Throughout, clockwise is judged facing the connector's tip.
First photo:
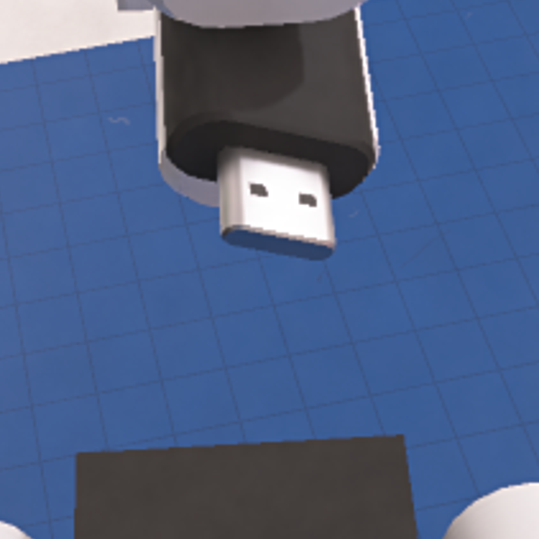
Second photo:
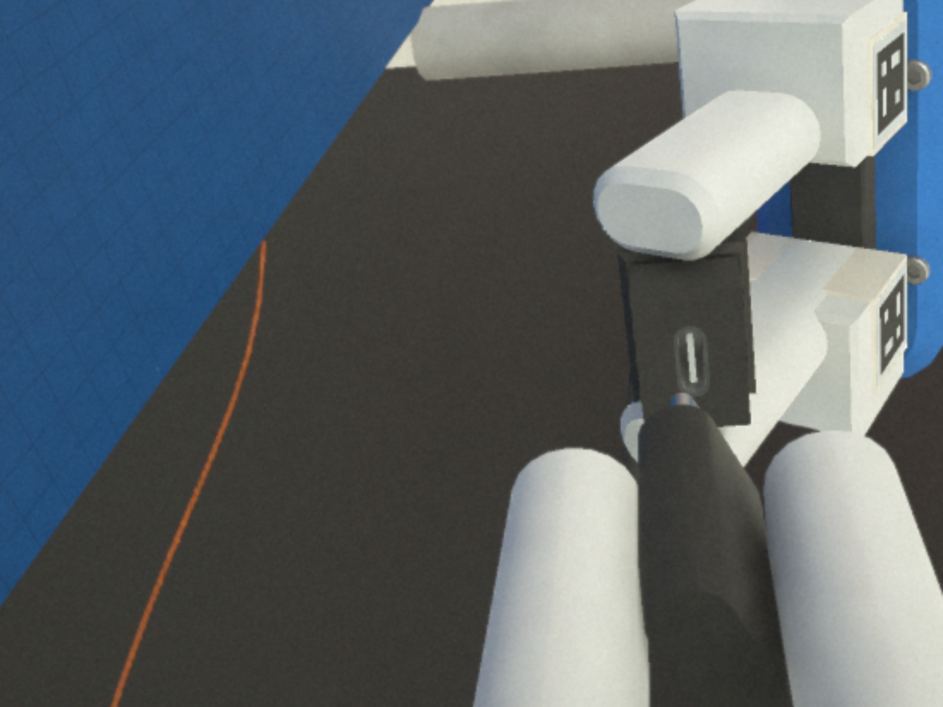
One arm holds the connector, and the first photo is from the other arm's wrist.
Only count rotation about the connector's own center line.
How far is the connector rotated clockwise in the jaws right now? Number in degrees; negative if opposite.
24.4
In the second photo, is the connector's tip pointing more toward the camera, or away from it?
Away
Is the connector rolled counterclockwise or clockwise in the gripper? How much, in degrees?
24.4° clockwise
